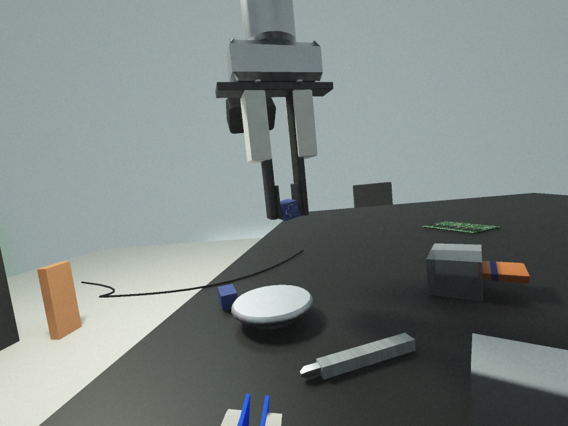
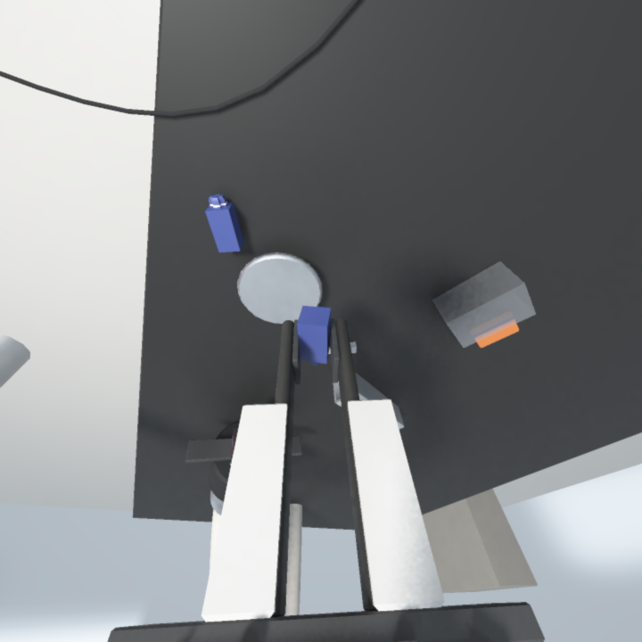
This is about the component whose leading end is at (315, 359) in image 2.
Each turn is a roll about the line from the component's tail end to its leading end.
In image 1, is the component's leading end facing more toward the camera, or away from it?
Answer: toward
